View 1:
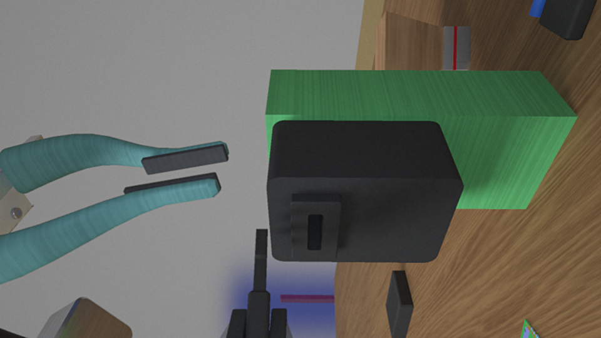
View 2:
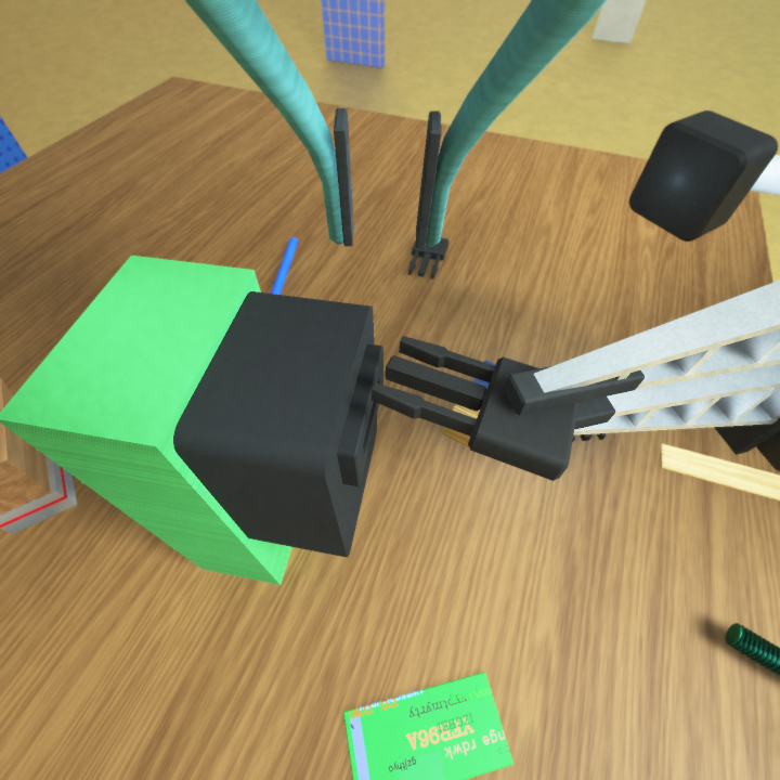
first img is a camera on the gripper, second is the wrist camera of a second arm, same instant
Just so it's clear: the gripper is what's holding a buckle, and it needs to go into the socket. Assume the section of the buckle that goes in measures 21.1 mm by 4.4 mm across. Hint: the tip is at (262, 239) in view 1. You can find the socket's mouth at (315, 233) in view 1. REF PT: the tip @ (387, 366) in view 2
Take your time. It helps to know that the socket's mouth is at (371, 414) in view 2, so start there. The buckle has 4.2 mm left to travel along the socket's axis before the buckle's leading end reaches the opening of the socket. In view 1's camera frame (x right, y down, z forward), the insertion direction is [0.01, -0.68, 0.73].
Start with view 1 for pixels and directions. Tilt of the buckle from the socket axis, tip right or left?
left

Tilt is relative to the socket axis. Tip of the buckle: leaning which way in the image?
Left

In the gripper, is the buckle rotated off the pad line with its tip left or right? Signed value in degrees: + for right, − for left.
0

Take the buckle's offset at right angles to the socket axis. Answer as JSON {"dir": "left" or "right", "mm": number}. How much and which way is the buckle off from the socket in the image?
{"dir": "left", "mm": 20.6}

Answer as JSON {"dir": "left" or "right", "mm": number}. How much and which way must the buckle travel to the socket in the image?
{"dir": "right", "mm": 20.6}

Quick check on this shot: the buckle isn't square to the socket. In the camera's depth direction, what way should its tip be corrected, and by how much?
Away from the camera, 12°

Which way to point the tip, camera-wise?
Away from the camera.

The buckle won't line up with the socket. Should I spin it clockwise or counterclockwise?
Spin it 4° counterclockwise.

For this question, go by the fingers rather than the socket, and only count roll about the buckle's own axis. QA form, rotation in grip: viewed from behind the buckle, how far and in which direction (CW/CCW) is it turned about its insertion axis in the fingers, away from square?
4° CW

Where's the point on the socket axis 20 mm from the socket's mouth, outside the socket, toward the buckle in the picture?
(316, 277)

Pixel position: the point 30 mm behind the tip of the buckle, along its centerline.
(258, 320)

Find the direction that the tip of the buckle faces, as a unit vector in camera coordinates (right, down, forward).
[-0.02, -0.82, 0.57]

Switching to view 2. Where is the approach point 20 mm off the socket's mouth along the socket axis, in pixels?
(444, 425)

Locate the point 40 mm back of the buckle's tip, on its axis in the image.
(557, 425)

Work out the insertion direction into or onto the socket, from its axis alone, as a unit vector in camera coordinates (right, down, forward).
[-0.98, -0.14, 0.11]

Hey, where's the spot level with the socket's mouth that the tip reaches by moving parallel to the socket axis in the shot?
(370, 364)

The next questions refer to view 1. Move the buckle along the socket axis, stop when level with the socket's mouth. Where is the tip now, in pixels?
(262, 231)
